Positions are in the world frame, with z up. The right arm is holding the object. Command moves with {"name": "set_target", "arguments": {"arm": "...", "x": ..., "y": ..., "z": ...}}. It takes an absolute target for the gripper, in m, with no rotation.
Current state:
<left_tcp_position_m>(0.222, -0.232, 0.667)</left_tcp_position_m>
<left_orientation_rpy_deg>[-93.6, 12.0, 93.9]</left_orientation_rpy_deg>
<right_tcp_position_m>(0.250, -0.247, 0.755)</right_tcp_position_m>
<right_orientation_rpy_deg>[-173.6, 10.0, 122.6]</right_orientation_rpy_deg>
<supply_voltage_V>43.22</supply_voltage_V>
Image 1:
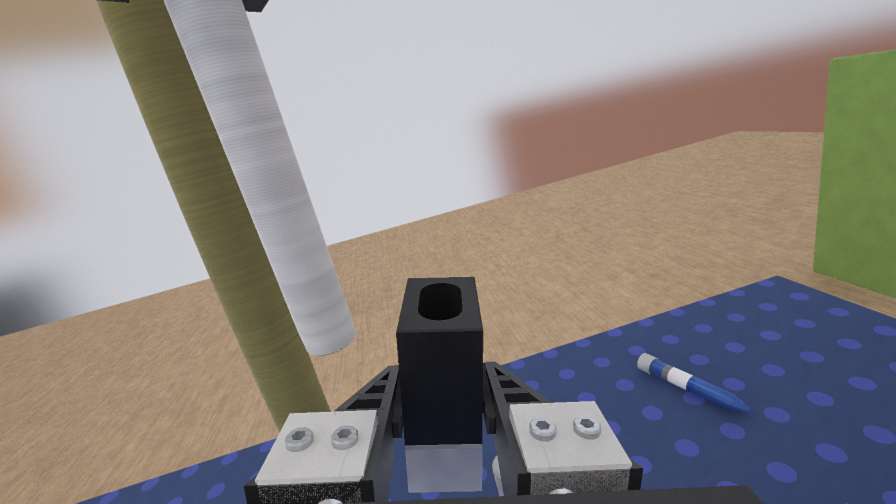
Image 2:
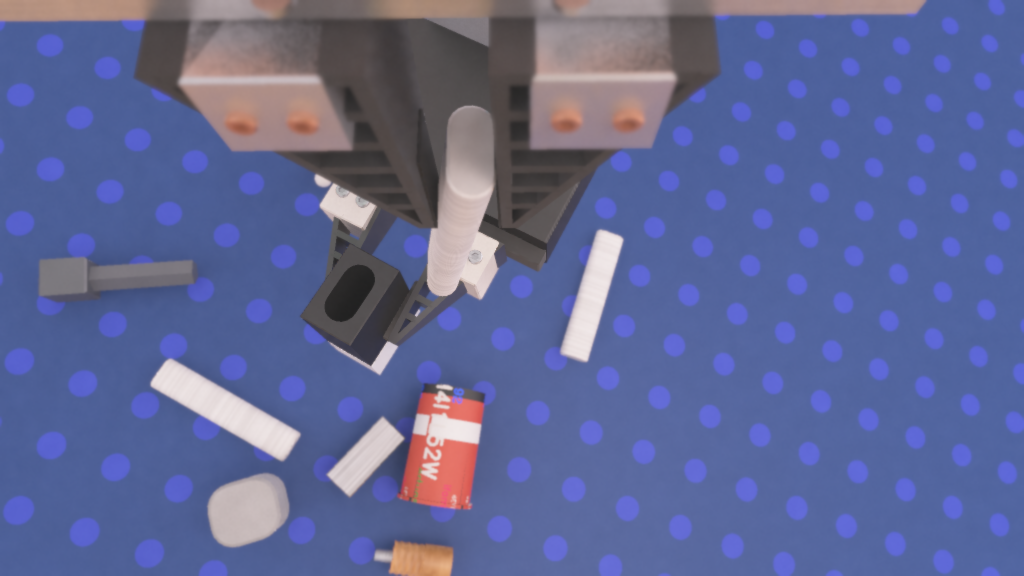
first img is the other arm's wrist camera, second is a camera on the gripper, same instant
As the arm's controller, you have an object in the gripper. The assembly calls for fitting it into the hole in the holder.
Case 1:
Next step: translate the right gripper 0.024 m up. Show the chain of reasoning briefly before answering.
Now at (0.250, -0.247, 0.755)
Move by (0.000, 0.000, 0.024)
x: 0.250 + 0.000 = 0.250
y: -0.247 + 0.000 = -0.247
z: 0.755 + 0.024 = 0.779
Answer: {"name": "set_target", "arguments": {"arm": "right", "x": 0.250, "y": -0.247, "z": 0.779}}
